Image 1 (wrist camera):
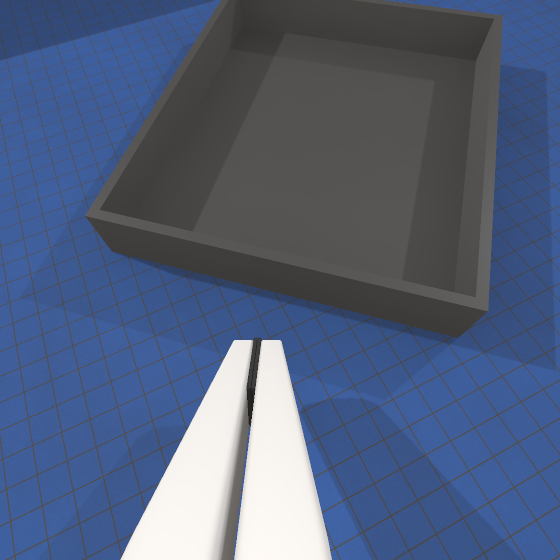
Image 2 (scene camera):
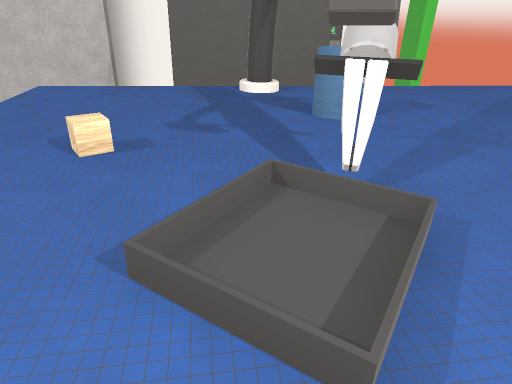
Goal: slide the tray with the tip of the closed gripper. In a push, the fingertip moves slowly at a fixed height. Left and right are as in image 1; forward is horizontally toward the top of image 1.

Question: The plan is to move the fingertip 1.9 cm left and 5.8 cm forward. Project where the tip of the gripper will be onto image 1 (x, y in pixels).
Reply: [213, 207]

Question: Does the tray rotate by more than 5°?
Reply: Yes
